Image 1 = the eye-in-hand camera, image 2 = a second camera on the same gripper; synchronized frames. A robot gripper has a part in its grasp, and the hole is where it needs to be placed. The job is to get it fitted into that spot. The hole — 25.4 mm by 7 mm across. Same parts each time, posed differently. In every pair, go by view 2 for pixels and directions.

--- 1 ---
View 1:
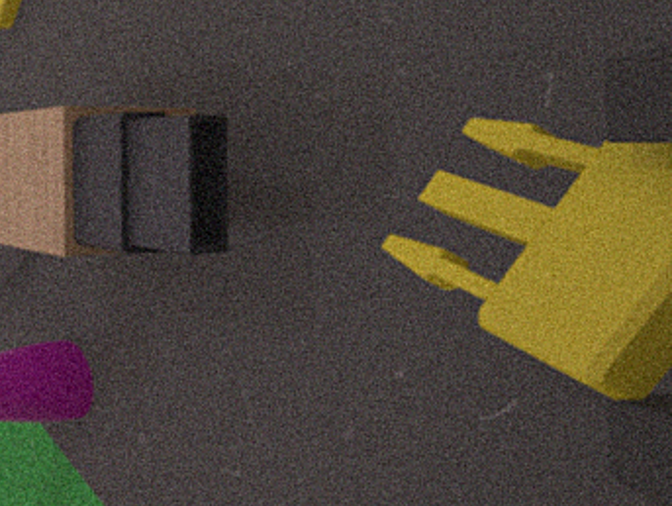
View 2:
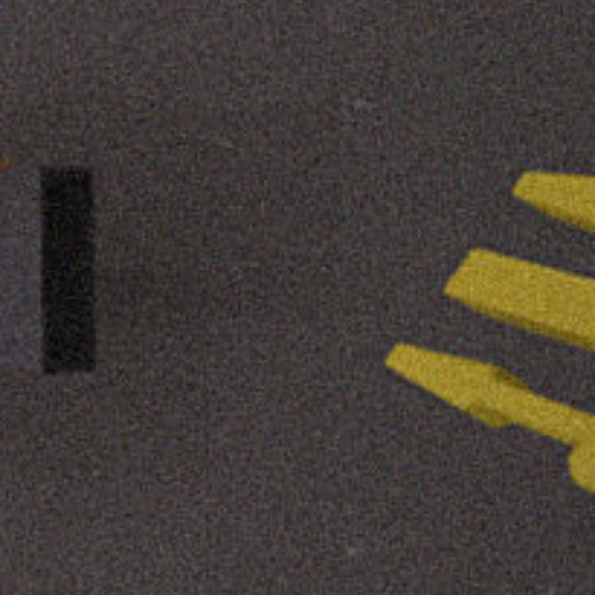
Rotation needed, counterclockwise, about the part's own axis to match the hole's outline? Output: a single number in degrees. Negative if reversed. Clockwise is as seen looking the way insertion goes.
24

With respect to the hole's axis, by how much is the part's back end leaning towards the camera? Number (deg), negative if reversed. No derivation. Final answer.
13

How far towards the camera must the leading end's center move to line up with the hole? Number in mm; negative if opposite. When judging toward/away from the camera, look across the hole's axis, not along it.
-0.6
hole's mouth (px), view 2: [67, 269]
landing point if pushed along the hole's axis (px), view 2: [64, 269]

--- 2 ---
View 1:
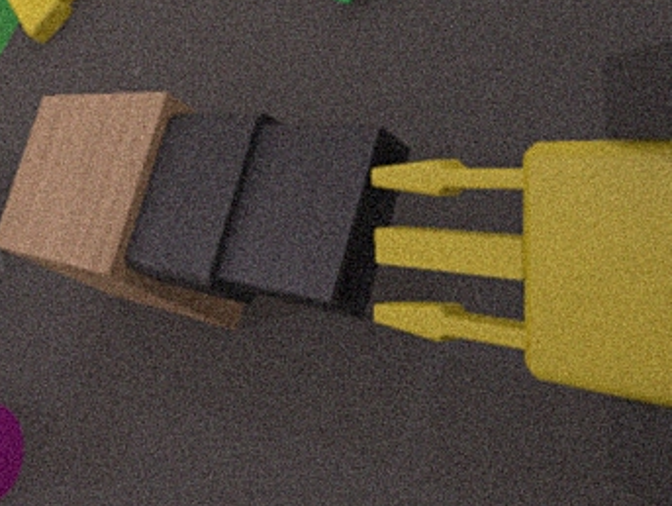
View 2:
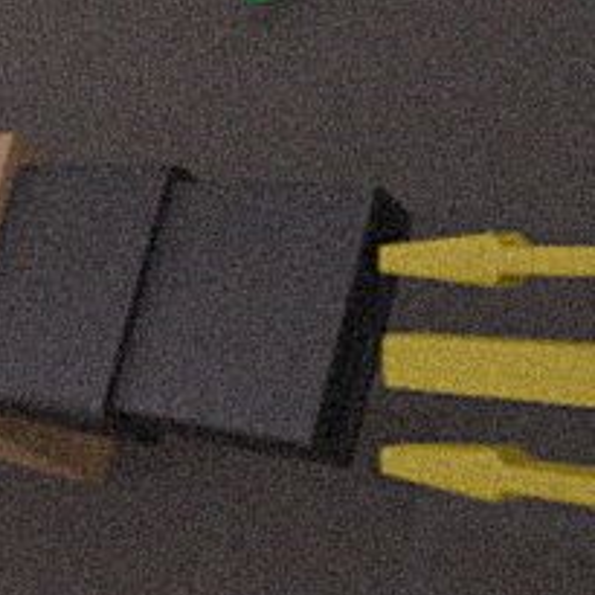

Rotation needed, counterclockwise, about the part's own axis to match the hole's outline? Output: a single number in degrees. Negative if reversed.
-22

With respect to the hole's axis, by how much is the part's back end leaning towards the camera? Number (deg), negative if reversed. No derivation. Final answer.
4

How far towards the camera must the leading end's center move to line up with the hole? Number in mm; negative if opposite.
-4.3
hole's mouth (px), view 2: [363, 327]
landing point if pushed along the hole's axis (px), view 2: [340, 351]

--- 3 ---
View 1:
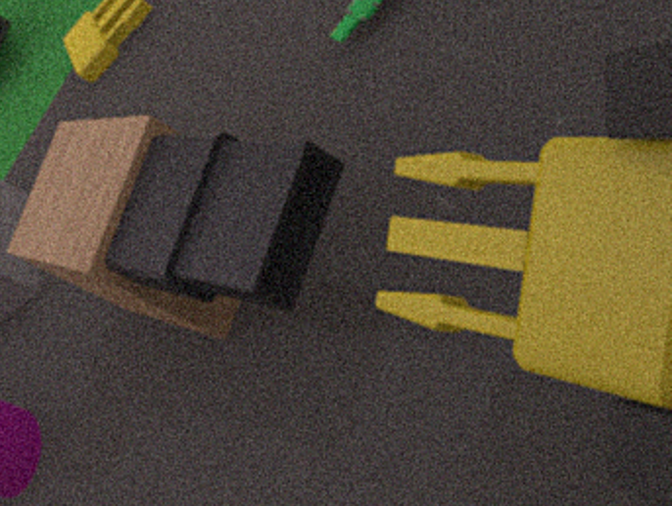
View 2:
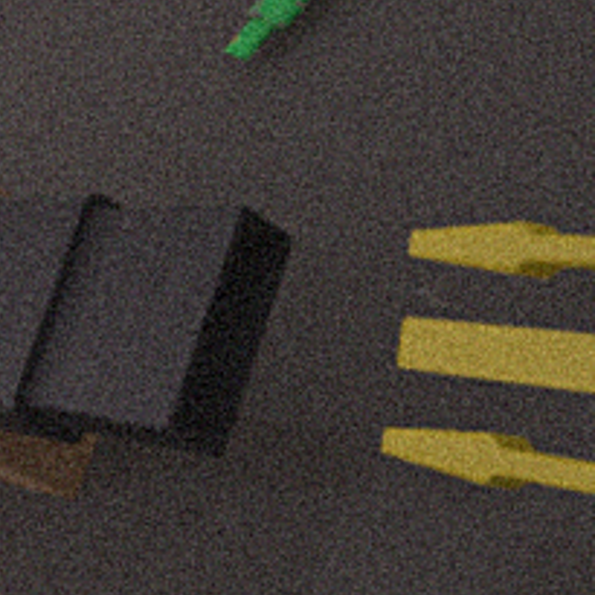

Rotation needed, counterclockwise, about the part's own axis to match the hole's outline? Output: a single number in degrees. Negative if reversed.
-17

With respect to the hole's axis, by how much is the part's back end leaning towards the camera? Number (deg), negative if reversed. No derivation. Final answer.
1

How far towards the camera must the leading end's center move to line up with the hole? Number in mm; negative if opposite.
-3.2
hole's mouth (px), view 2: [232, 331]
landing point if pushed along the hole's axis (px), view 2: [213, 326]

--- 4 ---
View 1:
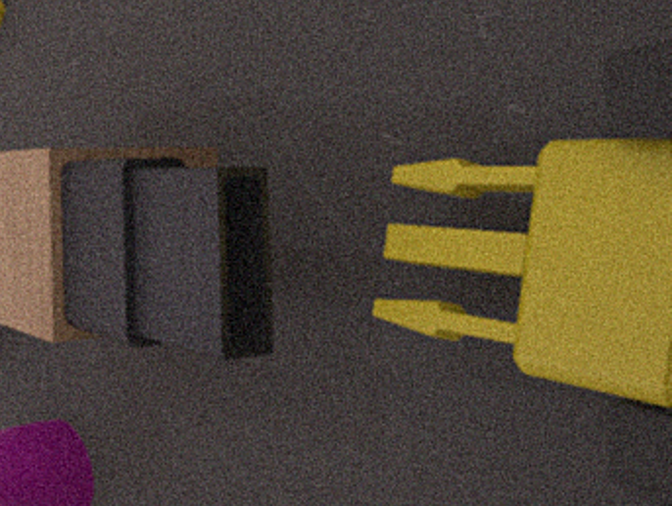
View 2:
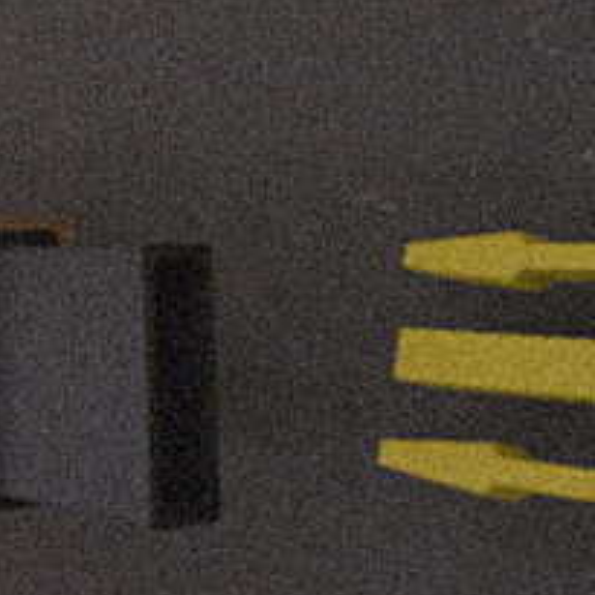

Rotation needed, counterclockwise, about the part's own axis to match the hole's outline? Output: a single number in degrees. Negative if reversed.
12

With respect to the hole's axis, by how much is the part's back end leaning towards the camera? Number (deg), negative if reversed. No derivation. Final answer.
0

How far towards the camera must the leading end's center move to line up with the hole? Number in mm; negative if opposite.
18.5
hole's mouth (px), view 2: [182, 384]
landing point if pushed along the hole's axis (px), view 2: [309, 350]
